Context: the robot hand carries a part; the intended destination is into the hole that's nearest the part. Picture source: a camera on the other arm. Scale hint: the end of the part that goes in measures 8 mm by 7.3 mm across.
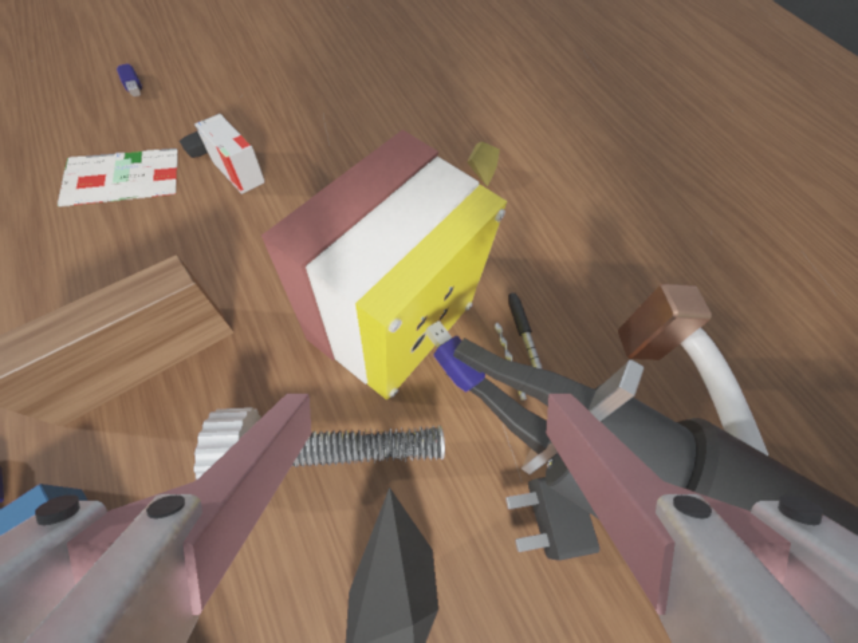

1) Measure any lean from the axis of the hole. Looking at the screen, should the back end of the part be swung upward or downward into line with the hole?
upward
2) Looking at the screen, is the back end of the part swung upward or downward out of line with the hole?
downward
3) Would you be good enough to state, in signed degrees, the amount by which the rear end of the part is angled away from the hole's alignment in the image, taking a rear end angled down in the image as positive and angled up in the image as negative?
+15°
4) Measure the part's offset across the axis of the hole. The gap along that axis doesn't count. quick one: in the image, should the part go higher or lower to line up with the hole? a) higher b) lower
b
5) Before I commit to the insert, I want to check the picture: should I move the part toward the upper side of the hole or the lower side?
Move it toward the lower side in the picture.
